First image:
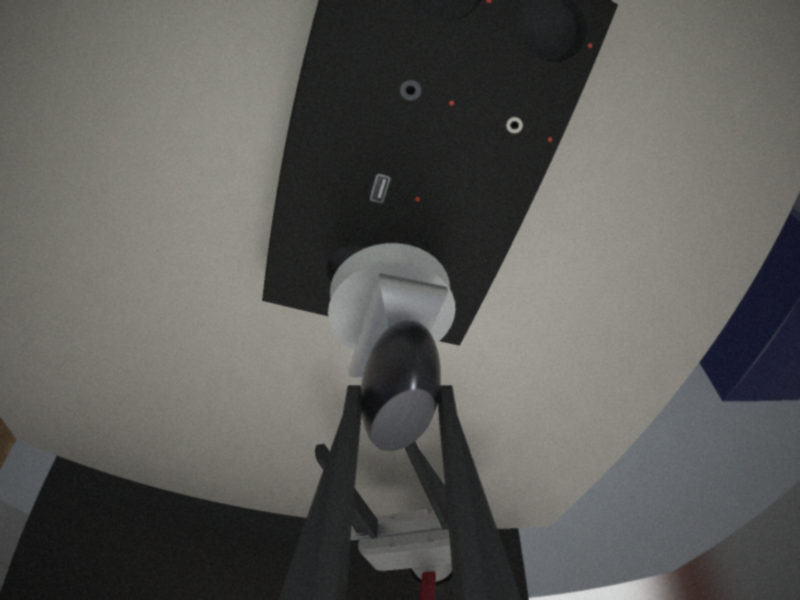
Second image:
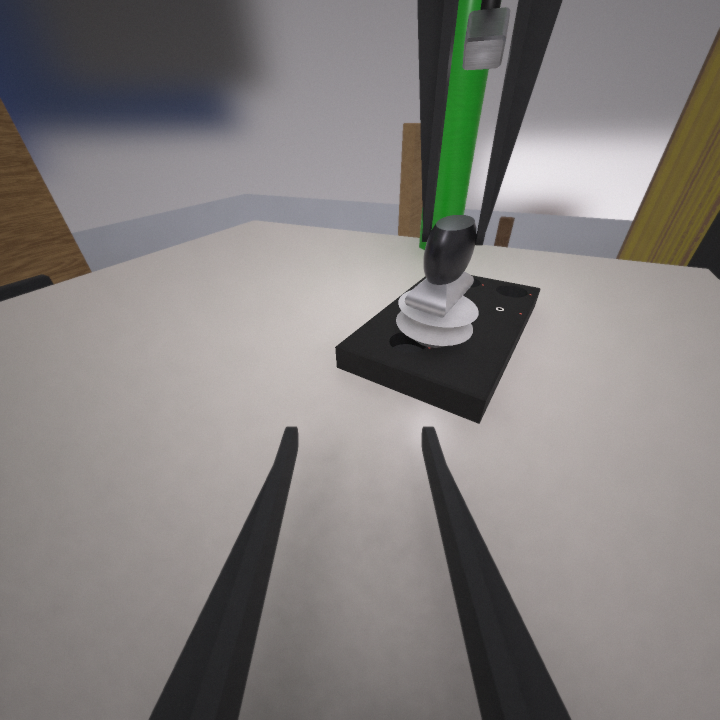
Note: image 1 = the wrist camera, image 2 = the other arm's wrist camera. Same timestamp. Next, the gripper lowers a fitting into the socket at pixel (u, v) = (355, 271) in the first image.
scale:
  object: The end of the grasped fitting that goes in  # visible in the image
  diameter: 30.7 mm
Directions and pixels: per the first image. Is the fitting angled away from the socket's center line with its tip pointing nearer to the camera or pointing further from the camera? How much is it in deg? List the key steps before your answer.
If it were straight, the fitting would be seen about 35° from end-on
It's seen about 36° from end-on
Its rear end leans 36 - 35 = 1° further from the camera, so its tip points nearer to the camera
=> nearer, 1°
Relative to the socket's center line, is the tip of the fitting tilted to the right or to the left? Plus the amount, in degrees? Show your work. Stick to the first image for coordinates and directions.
Tip at (389, 279)
50 mm back along its center line: (395, 351)
If it were straight, that would be at (386, 348)
The difference has a component of 9.0 px to the right
At about 2.42 px/mm, that's 9.0 / 2.42 = 3.7 mm
Its rear end leans asin(3.7 / 50) = 4° that way, so its tip points to the left
=> left, 4°
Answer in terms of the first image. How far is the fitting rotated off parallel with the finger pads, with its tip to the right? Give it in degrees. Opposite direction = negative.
-4
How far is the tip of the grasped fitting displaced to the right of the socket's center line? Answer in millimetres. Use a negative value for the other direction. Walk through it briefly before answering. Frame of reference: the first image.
Tip at (389, 279), socket at (355, 271)
Gap along the axis ≈ 7.4 mm
Pushed straight in, it lands at (389, 271)
Its miss has a component of 33.5 px to the right
Scale that way ≈ 1.92 px/mm
Offset = 33.5 / 1.92 = 17.4 mm
=> 17.4
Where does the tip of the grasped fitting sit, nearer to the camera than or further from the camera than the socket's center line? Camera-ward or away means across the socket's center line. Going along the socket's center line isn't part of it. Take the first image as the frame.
nearer
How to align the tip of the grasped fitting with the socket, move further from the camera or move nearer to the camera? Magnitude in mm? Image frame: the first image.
further, 2.2 mm
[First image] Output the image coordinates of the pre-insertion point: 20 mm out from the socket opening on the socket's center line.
(352, 294)
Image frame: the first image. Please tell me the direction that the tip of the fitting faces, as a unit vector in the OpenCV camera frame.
[-0.07, -0.63, 0.77]
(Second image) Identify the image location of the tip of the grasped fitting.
(431, 336)
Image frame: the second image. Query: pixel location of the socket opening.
(408, 341)
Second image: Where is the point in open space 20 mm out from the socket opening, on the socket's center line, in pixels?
(410, 319)
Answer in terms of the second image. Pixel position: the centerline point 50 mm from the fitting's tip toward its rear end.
(444, 276)
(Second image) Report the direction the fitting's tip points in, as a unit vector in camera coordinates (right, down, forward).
[-0.04, 0.78, 0.63]
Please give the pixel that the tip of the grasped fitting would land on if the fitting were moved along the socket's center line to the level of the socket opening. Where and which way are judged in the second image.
(430, 344)
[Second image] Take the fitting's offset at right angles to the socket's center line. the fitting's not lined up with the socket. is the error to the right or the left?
to the right
